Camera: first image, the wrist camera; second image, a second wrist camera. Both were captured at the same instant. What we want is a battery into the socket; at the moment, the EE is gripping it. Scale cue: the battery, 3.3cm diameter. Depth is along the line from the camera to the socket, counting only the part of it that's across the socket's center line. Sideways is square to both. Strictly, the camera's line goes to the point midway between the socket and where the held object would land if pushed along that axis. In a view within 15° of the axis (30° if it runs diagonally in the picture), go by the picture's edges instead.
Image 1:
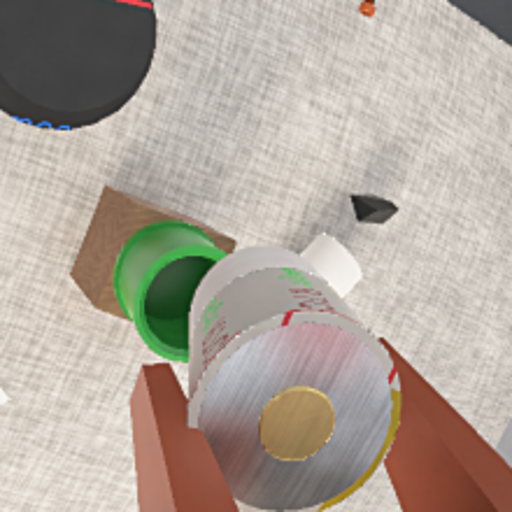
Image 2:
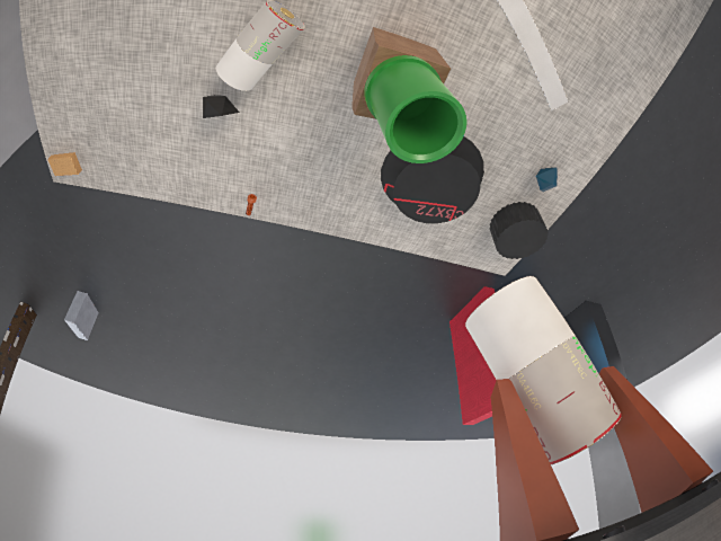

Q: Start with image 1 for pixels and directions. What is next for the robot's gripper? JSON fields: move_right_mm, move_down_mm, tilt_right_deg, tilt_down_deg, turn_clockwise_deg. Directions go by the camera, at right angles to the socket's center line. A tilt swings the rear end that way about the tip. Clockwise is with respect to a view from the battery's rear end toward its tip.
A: {"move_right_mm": 5.6, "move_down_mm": 20.4, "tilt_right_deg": 13, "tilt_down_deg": 1, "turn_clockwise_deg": 0}
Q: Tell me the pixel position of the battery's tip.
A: [259, 317]
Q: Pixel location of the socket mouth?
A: [192, 304]
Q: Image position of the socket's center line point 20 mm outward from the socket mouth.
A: [205, 320]
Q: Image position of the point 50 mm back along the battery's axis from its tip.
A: [287, 395]
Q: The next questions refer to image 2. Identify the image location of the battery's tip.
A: [501, 303]
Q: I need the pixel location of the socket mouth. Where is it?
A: [427, 129]
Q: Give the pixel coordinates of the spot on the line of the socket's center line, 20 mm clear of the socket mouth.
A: [440, 151]
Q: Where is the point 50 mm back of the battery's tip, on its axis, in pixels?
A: [568, 415]
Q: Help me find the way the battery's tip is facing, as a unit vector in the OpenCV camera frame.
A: [-0.37, -0.76, 0.53]
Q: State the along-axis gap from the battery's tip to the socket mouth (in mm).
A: 89 mm
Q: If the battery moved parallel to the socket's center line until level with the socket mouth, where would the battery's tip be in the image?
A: [433, 160]
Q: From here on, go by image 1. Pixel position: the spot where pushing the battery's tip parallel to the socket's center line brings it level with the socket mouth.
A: [181, 247]
